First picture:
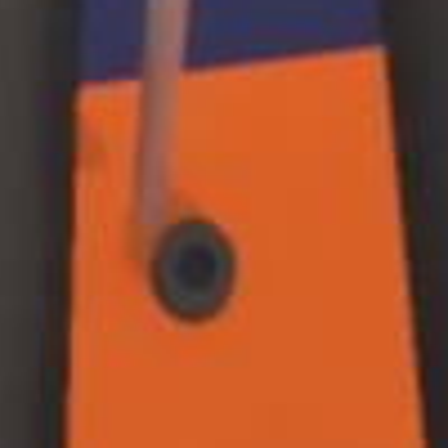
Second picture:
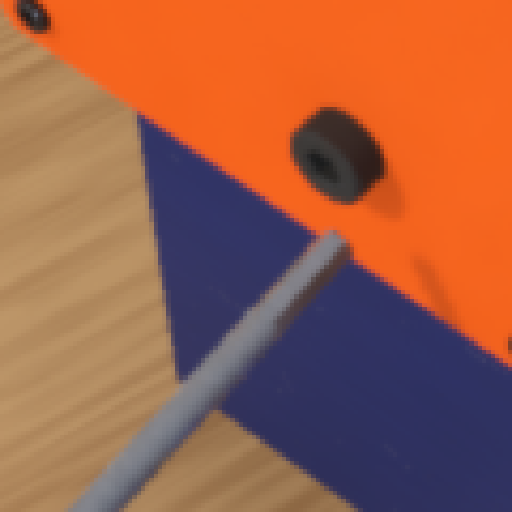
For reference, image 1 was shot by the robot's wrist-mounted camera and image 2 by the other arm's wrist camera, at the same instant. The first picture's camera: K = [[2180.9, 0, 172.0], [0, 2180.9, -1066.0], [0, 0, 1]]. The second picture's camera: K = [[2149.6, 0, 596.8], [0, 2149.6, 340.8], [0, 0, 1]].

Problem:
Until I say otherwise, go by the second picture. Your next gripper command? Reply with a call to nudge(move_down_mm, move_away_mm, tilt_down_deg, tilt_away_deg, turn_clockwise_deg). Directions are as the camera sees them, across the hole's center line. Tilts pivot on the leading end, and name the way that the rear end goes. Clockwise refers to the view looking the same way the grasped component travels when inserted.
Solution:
nudge(-5.7, -2.0, -4, -10, -7)

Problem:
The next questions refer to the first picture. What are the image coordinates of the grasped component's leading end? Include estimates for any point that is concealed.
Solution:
[148, 216]

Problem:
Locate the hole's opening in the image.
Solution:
[195, 265]

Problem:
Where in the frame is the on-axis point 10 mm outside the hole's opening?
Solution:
[201, 242]

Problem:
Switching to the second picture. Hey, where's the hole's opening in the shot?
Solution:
[322, 170]

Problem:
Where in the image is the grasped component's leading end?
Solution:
[341, 240]

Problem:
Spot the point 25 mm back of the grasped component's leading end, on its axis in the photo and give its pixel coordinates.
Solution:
[152, 448]

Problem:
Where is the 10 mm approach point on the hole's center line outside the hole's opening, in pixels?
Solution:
[246, 240]

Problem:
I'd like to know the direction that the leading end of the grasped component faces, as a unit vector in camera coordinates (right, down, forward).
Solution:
[0.61, -0.73, 0.30]

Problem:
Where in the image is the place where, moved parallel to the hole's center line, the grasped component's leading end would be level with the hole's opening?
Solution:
[359, 223]

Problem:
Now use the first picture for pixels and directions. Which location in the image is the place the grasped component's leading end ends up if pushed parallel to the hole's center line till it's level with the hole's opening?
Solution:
[147, 221]
